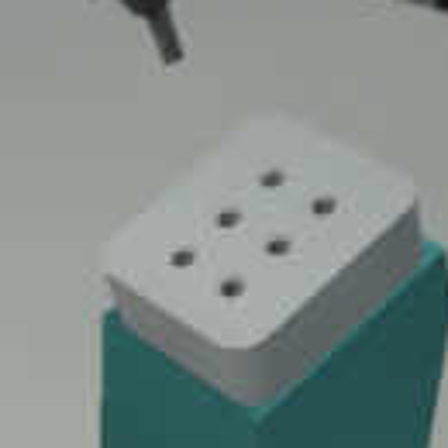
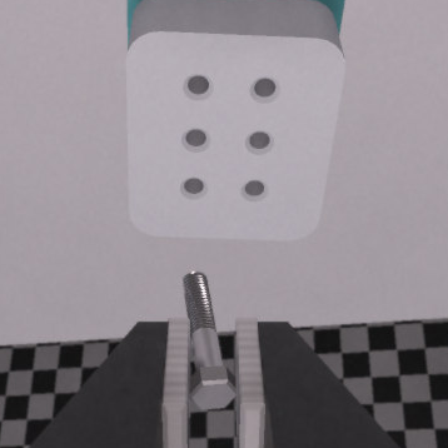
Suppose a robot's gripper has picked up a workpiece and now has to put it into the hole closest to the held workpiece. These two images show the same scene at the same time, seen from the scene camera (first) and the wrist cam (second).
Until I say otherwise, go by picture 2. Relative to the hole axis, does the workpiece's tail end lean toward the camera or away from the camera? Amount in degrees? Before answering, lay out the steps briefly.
Tip at [194, 279]
10 mm back along its center line: [205, 343]
If it were straight, that would be at [193, 342]
The difference has a component of 1.6 px away from the camera
At about 6.21 px/mm, that's 1.6 / 6.21 = 0.3 mm
Its tail end leans asin(0.3 / 10) = 2° that way, so its tip points toward the camera
=> 2 degrees away

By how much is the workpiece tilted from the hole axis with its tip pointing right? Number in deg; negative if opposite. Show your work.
Tip at [194, 279]
10 mm back along its center line: [205, 343]
If it were straight, that would be at [193, 342]
The difference has a component of 11.9 px right
At about 9.14 px/mm, that's 11.9 / 9.14 = 1.3 mm
Its tail end leans asin(1.3 / 10) = 7° that way, so its tip points left
=> -7

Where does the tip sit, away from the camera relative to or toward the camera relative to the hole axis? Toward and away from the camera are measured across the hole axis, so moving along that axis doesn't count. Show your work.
Picture 2: tip at [194, 279], hole at [198, 87]
Picture 1: tip at [172, 58], hole at [231, 285]
Let g be the gap along the axis, d the offset away from picture 2's camera, and s the offset to the right in picture 2
s ≈ 0.0 mm
In picture 2 it looks 22.3 mm out along the axis: 0.5 g + 0.86 d = 22.3
In picture 1 it looks 0.7 mm across the axis (right is positive): 0.82 d - 0.57 s = 0.7
Solving: g = 43.1 mm, d = 0.9 mm
=> away
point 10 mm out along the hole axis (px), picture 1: [217, 238]
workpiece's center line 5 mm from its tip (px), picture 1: [161, 25]
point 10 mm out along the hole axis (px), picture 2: [197, 122]
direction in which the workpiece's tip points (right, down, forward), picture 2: [-0.13, -0.68, 0.72]
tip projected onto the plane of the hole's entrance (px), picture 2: [198, 92]
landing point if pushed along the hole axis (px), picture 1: [235, 281]
